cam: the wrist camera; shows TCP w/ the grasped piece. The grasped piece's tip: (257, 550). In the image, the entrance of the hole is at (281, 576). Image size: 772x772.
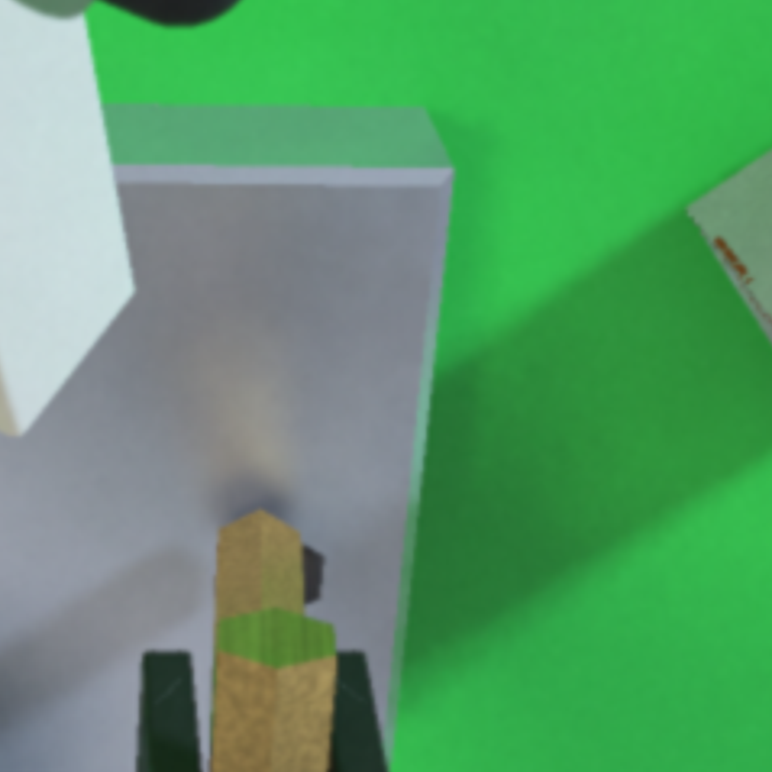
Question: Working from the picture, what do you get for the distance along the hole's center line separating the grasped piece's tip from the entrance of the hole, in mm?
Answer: 4.3
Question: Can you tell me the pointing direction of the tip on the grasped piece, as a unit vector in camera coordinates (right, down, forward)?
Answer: [0.10, -0.49, 0.87]
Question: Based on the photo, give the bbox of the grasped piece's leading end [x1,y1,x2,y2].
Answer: [221, 514, 294, 584]
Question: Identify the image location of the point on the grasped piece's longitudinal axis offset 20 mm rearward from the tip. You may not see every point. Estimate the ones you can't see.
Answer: (258, 652)
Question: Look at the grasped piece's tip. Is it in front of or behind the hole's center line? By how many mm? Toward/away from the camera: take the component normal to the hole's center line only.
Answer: 5.2 mm in front
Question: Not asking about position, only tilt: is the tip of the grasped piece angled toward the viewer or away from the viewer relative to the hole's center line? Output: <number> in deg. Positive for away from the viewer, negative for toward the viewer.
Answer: 1
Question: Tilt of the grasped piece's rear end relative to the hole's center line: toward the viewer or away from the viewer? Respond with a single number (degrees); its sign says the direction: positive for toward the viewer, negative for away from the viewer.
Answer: 1
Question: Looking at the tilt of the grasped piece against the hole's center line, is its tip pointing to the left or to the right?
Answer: right
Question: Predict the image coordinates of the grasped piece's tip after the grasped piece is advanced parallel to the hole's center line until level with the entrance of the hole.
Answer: (255, 529)
